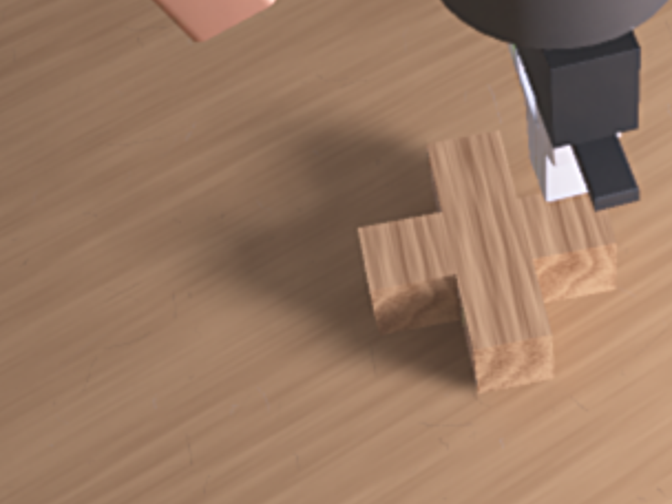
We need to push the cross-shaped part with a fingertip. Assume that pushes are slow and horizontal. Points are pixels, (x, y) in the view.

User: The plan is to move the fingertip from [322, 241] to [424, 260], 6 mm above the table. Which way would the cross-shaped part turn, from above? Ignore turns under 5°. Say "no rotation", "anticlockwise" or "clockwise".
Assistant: anticlockwise
